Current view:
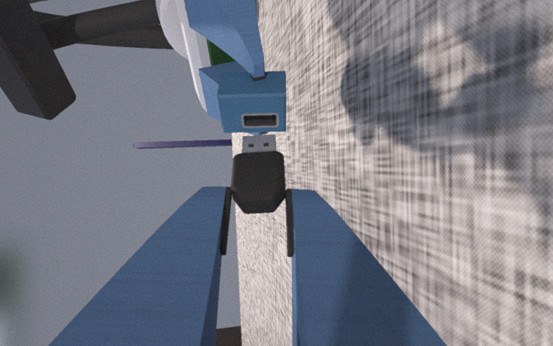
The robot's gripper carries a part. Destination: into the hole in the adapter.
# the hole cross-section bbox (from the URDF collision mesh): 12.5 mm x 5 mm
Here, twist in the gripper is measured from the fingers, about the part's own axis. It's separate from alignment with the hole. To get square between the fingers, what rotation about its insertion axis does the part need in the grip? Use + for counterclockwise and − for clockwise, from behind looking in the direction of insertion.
-7°

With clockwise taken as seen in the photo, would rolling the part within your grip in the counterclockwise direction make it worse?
Yes
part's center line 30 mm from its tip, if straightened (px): (255, 203)

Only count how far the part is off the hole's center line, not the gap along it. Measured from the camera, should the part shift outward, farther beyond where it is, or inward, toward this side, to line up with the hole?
Inward
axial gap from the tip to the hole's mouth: 8.9 mm
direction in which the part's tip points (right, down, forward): [-0.01, -0.74, 0.68]
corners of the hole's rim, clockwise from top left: (243, 115), (276, 114), (276, 125), (244, 126)

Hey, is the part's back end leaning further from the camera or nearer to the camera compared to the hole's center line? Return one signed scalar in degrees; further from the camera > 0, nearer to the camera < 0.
0

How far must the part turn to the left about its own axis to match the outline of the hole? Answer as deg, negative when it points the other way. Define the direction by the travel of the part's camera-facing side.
-2
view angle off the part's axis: 40 deg
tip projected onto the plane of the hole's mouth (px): (260, 124)

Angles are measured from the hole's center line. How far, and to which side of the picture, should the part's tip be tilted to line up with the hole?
2° to the right

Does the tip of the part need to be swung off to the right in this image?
Yes.
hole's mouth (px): (260, 120)
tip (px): (259, 139)
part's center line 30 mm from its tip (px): (258, 203)
